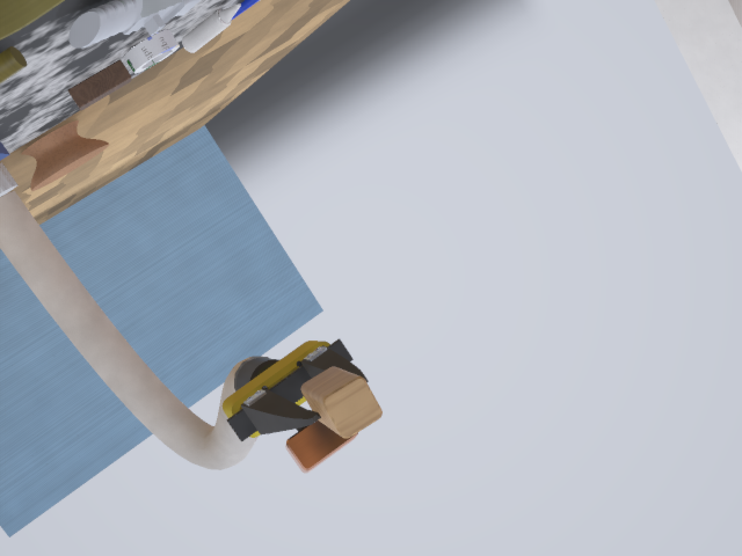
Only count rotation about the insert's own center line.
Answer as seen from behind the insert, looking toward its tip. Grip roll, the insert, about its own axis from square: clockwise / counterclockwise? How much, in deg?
4° counterclockwise

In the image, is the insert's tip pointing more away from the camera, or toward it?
Toward
